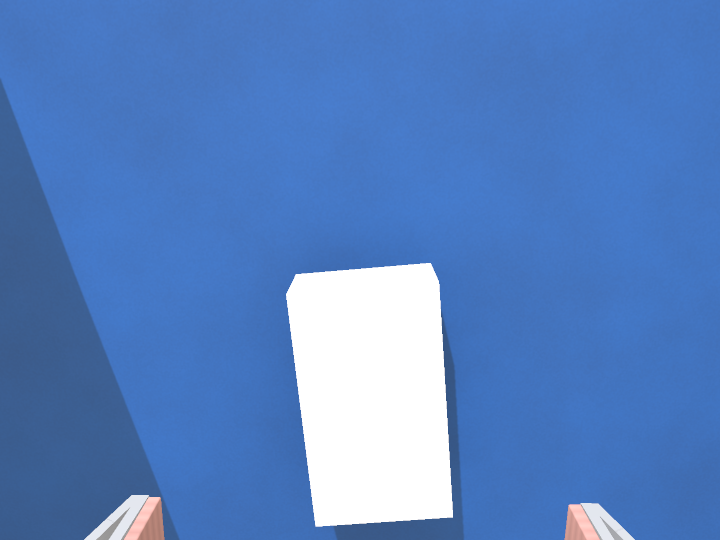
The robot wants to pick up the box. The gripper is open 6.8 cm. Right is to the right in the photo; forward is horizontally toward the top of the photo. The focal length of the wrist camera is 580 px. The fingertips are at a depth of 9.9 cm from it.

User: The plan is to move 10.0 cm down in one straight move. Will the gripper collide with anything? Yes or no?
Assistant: Yes

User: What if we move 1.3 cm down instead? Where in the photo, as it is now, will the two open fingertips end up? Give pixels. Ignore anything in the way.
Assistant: (187, 480) and (541, 486)

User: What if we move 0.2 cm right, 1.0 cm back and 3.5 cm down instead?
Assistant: (230, 460) and (521, 465)

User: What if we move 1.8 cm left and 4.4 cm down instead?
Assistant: (152, 404) and (430, 408)
